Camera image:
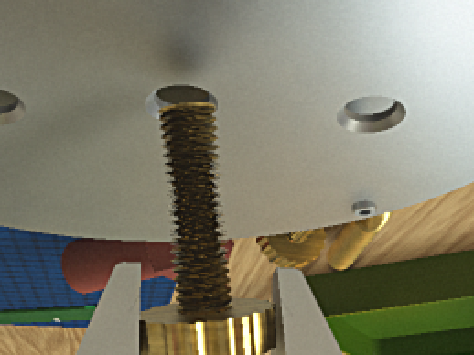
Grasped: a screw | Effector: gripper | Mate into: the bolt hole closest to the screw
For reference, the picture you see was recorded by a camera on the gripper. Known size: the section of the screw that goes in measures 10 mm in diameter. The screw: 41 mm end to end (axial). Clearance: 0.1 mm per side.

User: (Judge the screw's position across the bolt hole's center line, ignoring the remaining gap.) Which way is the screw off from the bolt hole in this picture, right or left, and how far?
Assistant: Right, 0.9 mm

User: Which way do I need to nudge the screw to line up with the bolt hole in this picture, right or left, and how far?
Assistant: Left, 0.9 mm

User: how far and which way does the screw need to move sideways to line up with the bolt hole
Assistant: 0.9 mm left

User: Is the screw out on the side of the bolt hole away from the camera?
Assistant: No

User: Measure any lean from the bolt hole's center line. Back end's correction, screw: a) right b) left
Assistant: b

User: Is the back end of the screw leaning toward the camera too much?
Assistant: No
